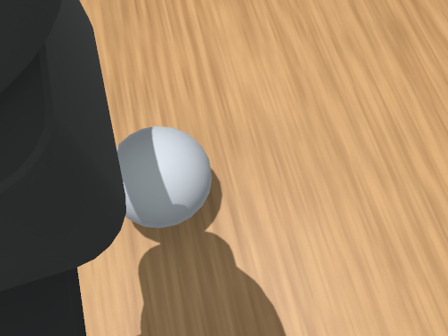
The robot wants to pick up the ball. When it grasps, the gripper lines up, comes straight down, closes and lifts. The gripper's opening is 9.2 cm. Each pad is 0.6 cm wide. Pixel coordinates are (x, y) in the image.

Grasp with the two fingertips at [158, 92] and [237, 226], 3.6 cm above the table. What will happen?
It slips out as the fingers close.
